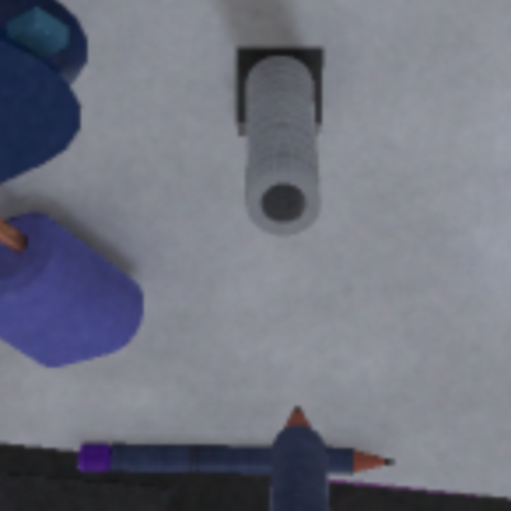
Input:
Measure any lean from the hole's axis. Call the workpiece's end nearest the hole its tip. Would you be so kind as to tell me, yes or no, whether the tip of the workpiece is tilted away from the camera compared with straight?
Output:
Yes
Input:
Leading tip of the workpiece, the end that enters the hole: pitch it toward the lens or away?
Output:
Toward the lens
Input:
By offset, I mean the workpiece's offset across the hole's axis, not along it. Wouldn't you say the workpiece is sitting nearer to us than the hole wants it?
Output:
Yes
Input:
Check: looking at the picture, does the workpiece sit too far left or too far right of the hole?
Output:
Too far right
